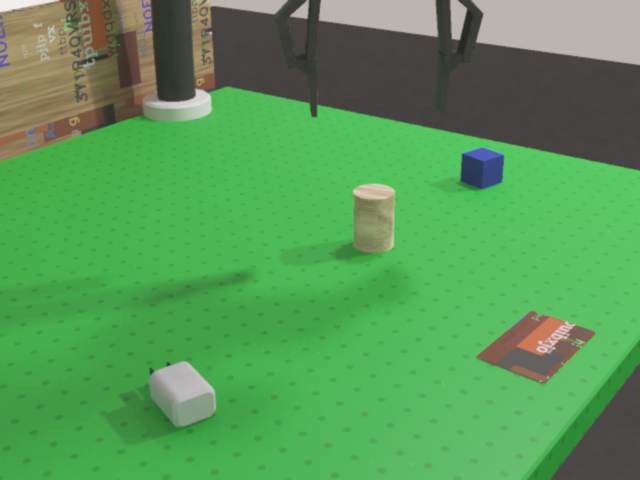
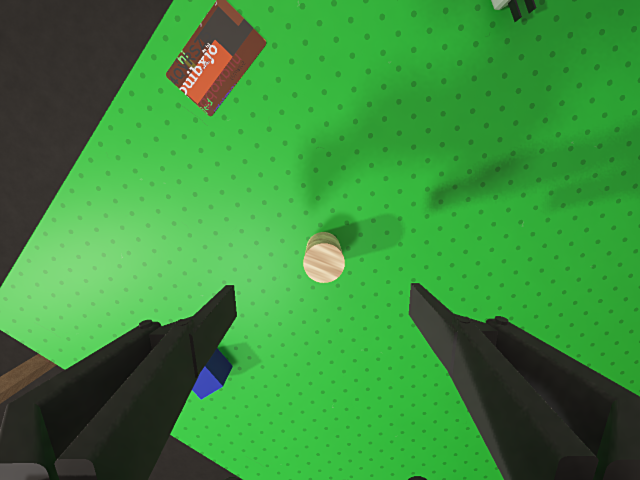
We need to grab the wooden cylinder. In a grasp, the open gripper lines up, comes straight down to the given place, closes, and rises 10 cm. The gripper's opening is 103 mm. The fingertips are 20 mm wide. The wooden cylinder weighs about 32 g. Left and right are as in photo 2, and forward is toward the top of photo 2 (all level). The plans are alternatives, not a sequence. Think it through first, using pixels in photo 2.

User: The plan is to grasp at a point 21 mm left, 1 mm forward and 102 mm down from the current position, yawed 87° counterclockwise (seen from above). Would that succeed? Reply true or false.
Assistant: Open fingertips: [299, 300] and [302, 200]
Their height above the table: 24 mm
Way in: clear.
The fingers overlap it by 28 mm from their tips.
They meet a corner or a slope.
That's too steep for friction to hold.
Answer: false

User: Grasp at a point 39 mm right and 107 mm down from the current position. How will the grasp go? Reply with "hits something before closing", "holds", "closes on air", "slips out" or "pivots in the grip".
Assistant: Open fingertips: [309, 252] and [411, 250]
Their height above the table: 19 mm
Way in: a finger hits the wooden cylinder at [304, 255].
Answer: hits something before closing

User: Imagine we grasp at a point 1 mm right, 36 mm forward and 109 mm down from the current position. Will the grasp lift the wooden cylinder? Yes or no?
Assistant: Open fingertips: [270, 216] and [374, 214]
Their height above the table: 17 mm
Way in: clear.
Between the pads: nothing. They close 9 mm to the side of it.
Answer: No
